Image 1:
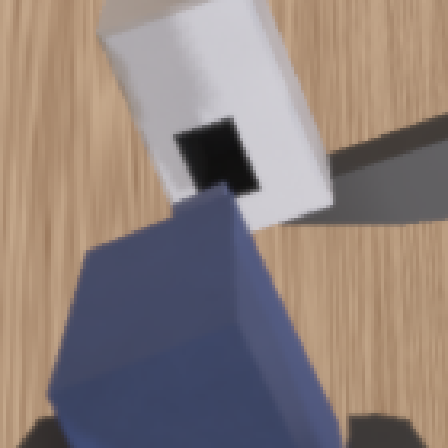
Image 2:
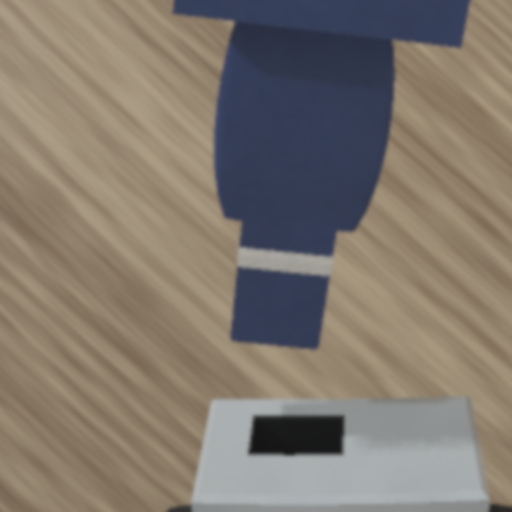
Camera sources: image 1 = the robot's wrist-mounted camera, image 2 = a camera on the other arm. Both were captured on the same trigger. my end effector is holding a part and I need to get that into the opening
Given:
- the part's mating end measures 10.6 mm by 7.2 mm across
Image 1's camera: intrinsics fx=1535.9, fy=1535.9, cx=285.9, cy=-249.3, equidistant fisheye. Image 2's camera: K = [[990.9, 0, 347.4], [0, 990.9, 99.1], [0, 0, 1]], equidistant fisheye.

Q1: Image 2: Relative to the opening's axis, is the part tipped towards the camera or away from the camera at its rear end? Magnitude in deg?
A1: 5 deg towards
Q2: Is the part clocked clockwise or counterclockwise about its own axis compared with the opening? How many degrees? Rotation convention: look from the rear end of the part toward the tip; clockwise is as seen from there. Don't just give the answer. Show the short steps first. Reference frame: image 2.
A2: Across its tip, its midline runs from (233, 324) to (315, 333)
Matched to the opening, that would run from (233, 323) to (315, 334)
So it's rolled about 2° counterclockwise
Answer: 2 deg counterclockwise
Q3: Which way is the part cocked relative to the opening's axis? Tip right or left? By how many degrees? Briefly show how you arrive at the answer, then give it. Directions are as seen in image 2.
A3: Tip at (274, 329)
30 mm back along its center line: (304, 103)
If it were straight, that would be at (262, 93)
The difference has a component of 41.3 px right
At about 9.2 px/mm, that's 41.3 / 9.2 = 4.5 mm
Its rear end leans asin(4.5 / 30) = 9° that way, so its tip points left
Answer: 9 deg left
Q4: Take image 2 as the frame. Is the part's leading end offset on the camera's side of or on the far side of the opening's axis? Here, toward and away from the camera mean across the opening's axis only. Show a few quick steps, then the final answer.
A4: Image 2: tip at (274, 329), opening at (297, 434)
Image 1: tip at (214, 227), opening at (217, 162)
Let g be the gap along the axis, d the offset away from image 2's camera, and s the offset to the right in image 2
s ≈ -2.0 mm
In image 2 it looks 13.0 mm out along the axis: 0.79 g + 0.61 d + 0.01 s = 13.0
In image 1 it looks -0.1 mm across the axis (right is positive): -0.88 d - 0.47 s = -0.1
Solving: g = 15.6 mm, d = 1.2 mm
Answer: Far side
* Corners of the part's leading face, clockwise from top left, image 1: (174, 203), (223, 183), (254, 251), (205, 271)
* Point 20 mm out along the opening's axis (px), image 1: (215, 227)
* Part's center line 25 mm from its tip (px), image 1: (214, 290)
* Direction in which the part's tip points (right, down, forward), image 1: [-0.04, 0.02, 1.00]
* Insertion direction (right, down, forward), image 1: [-0.03, -0.15, 0.99]
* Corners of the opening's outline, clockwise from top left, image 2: (255, 416), (341, 416), (341, 453), (250, 453)
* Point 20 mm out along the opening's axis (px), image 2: (289, 301)
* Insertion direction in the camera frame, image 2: [0.02, 0.95, 0.32]
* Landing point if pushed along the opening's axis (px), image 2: (281, 430)
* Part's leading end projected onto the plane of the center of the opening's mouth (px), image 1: (216, 178)
